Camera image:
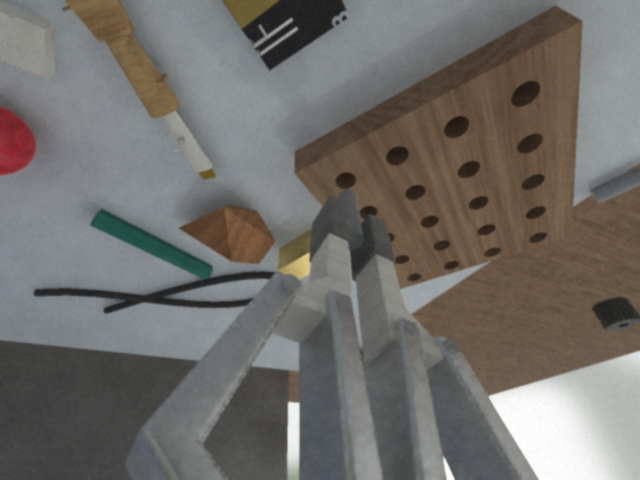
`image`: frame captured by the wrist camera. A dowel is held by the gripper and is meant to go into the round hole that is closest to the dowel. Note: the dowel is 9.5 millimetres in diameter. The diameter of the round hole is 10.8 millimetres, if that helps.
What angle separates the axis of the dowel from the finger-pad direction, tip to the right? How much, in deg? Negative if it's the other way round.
0
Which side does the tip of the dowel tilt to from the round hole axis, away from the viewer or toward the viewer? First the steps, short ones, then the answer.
Tip at [347, 197]
30 mm back along its center line: [350, 233]
If it were straight, that would be at [354, 246]
The difference has a component of 11.3 px toward the viewer
At about 1.5 px/mm, that's 11.3 / 1.5 = 7.5 mm
Its tail end leans asin(7.5 / 30) = 14° that way, so its tip points away from the viewer
Final answer: away
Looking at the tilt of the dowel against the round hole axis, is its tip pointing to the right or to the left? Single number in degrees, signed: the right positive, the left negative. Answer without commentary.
1
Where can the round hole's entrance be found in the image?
[345, 181]
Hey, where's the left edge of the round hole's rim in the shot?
[335, 182]
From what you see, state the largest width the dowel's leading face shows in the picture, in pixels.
20 px
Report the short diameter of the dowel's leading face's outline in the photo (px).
17 px
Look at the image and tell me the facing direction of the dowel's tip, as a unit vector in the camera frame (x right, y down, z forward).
[0.03, -0.60, 0.80]
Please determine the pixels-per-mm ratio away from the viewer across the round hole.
1.5
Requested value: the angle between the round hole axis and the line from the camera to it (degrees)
41°
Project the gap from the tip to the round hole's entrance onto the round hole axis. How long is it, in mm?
12.0 mm
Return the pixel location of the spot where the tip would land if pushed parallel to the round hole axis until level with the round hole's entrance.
[345, 181]
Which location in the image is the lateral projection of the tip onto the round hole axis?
[348, 197]
